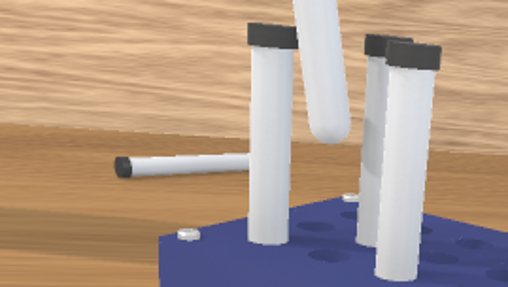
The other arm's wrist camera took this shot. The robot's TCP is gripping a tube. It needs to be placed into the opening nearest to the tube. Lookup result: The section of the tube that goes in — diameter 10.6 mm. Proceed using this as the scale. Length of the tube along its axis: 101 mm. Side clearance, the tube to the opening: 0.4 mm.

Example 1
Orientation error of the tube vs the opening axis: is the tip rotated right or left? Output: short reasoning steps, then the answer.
Tip at (332, 143)
30 mm back along its center line: (317, 21)
If it were straight, that would be at (339, 22)
The difference has a component of 21.8 px left
At about 4.09 px/mm, that's 21.8 / 4.09 = 5.3 mm
Its top leans asin(5.3 / 30) = 10° that way, so its tip points right
So: Right
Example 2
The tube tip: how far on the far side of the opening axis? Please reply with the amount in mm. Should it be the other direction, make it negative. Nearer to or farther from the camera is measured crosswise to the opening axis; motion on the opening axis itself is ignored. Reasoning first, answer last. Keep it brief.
Tip at (332, 143), opening at (329, 255)
Gap along the axis ≈ 28.6 mm
Pushed straight in, it lands at (327, 249)
Its miss has a component of 6.0 px away from the camera
Scale that way ≈ 1.05 px/mm
Offset = 6.0 / 1.05 = 5.7 mm
So: 5.7
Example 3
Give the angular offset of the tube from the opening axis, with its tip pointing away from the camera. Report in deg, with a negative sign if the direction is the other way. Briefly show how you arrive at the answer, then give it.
If it were straight, the tube would be seen about 81° from end-on
It's seen about 85° from end-on
Its top leans 85 - 81 = 4° away from the camera, so its tip points towards the camera
So: -4
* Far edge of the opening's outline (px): (329, 249)
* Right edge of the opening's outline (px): (351, 257)
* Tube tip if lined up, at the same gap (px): (335, 147)
